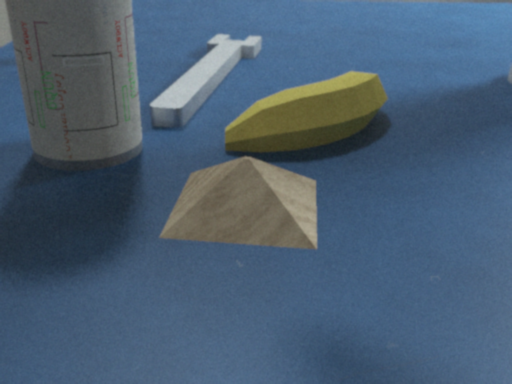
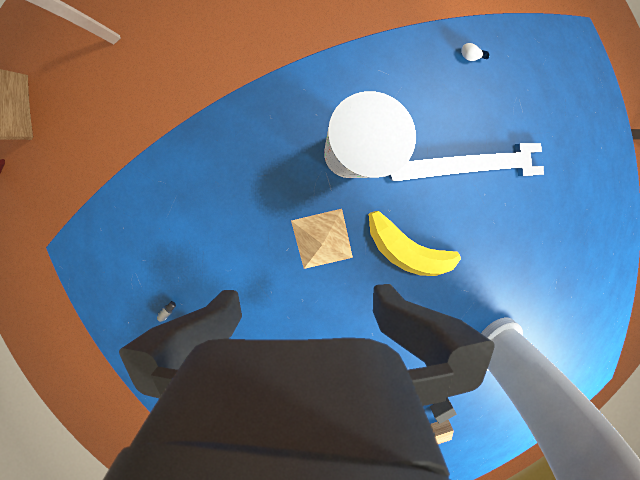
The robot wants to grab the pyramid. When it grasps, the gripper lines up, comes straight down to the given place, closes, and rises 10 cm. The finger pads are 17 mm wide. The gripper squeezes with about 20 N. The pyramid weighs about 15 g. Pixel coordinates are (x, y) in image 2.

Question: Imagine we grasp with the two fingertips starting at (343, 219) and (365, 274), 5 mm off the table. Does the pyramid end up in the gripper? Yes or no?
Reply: No
